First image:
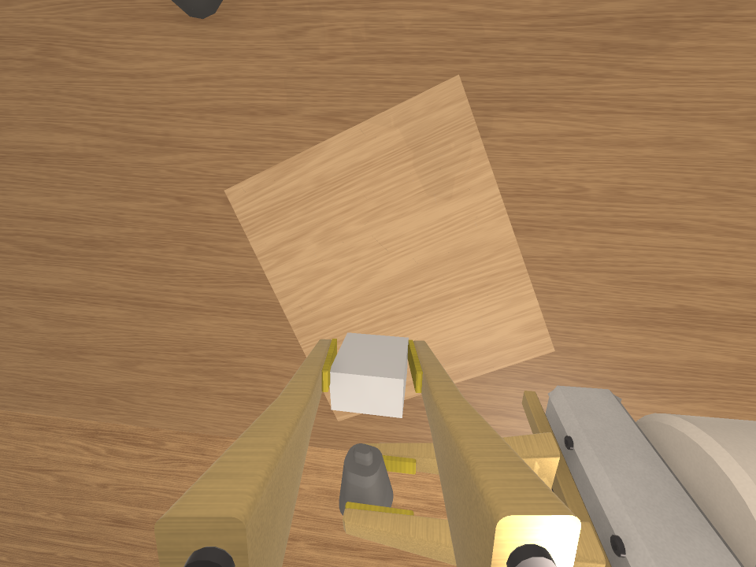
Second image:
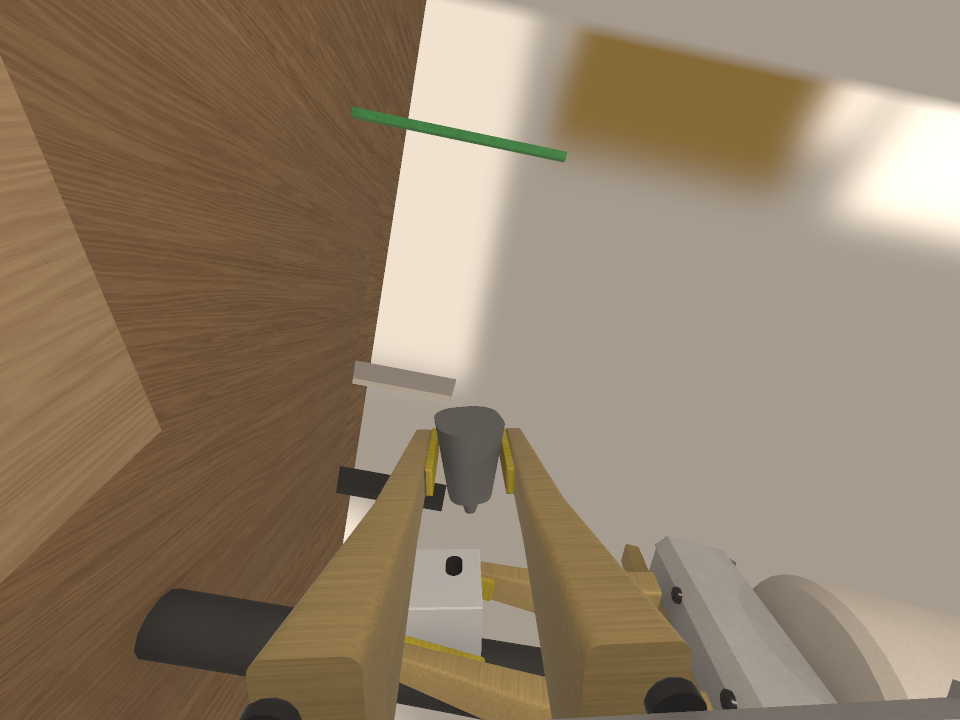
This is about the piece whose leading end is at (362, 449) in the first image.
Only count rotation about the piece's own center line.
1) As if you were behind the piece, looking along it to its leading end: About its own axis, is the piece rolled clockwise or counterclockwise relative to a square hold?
counterclockwise
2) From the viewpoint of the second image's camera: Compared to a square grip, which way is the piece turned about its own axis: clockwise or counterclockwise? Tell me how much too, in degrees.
11° counterclockwise
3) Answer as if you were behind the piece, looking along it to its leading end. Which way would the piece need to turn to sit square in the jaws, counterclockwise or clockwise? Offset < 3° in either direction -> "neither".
clockwise
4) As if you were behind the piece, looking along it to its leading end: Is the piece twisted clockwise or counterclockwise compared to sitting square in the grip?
counterclockwise
